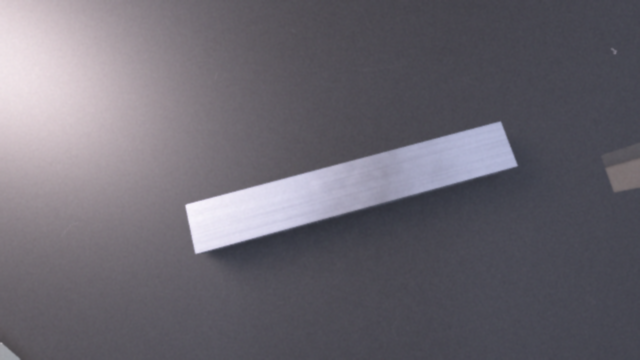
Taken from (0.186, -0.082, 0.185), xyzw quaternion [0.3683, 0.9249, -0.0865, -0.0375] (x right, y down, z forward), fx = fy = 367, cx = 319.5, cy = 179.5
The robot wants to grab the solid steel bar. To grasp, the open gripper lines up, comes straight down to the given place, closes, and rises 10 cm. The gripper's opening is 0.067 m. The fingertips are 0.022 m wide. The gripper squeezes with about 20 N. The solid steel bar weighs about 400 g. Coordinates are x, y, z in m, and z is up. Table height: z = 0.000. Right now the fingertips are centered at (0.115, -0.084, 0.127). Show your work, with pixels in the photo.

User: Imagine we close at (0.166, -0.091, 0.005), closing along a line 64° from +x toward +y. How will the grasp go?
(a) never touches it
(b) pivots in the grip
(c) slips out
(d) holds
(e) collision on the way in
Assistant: Open fingertips: (313, 145) and (356, 274)
Their height above the table: 0.005 m
Way in: clear.
The fingers overlap it by 0.009 m from their tips.
Width at the pads: 0.023 m
Once gripped, the pads press on it head-on.
Weight: about 400 g
Center of mass: (352, 187), 0.012 m horizontally from the middle of where it's gripped
The pads can hold that.
Answer: d
